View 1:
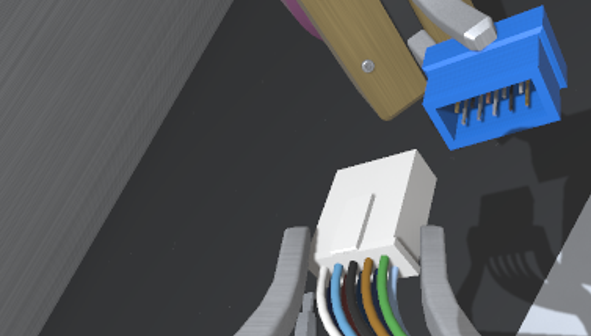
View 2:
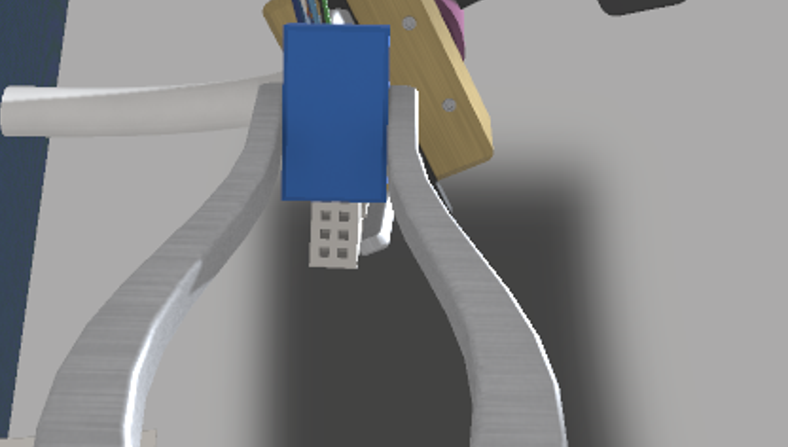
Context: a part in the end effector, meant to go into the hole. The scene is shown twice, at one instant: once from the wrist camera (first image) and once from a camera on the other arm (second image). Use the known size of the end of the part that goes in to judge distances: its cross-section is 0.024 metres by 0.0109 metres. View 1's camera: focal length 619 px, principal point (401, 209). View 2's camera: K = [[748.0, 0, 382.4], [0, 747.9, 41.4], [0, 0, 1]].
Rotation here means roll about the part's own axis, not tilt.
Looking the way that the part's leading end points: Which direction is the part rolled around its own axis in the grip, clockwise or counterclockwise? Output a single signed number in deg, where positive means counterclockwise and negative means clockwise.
29
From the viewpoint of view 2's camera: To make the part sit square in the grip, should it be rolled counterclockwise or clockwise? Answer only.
Counterclockwise
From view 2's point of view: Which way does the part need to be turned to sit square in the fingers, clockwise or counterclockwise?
Counterclockwise
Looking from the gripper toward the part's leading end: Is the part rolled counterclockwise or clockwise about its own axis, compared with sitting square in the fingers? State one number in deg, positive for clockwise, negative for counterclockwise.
-29
